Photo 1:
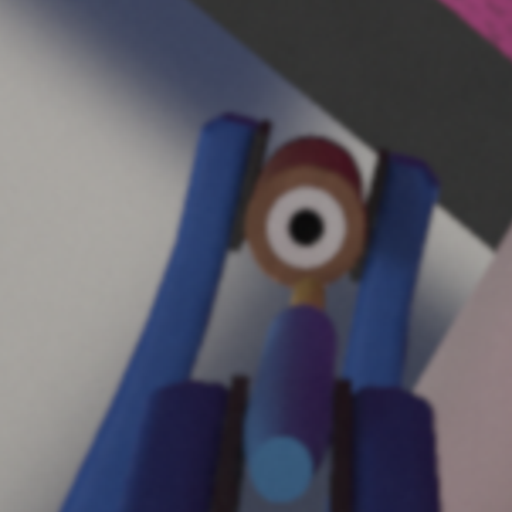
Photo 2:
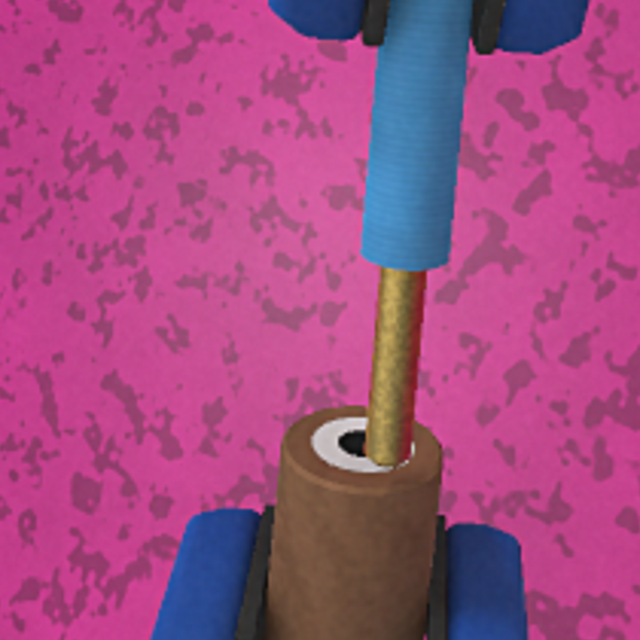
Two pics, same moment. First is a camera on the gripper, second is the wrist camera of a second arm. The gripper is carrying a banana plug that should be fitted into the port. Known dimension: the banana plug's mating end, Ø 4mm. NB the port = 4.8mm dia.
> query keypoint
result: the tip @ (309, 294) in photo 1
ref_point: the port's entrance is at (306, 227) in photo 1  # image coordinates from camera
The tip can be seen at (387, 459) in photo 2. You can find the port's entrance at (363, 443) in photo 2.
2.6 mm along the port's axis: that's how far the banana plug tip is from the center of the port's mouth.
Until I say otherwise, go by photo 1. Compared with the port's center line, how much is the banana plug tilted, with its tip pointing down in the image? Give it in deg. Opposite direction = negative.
+1
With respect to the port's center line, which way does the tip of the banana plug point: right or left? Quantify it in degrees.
right, 1 degree
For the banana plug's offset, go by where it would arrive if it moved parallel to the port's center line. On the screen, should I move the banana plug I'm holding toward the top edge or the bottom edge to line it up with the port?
top
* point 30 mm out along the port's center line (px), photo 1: (296, 299)
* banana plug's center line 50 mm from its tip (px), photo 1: (281, 468)
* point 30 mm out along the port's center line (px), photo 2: (396, 124)
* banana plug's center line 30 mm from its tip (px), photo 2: (417, 113)
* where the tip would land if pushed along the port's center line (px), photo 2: (384, 488)
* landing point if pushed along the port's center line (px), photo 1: (310, 287)
